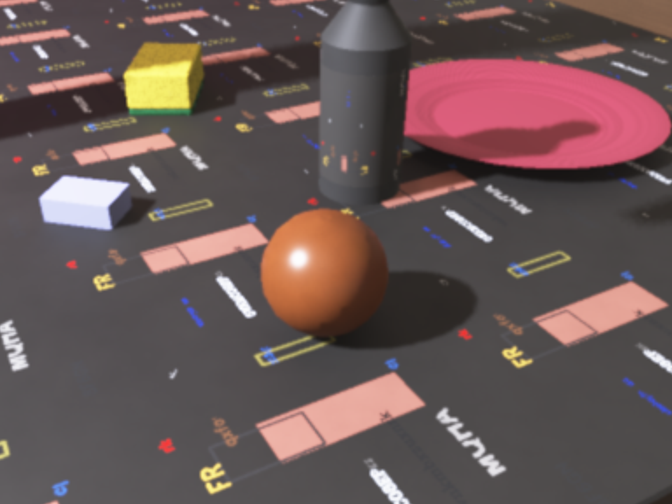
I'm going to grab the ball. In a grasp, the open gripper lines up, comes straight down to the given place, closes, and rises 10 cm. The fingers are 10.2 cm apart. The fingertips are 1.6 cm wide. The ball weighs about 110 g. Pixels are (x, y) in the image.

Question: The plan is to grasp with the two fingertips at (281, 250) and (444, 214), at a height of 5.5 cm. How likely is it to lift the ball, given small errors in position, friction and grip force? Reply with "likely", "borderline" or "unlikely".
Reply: unlikely
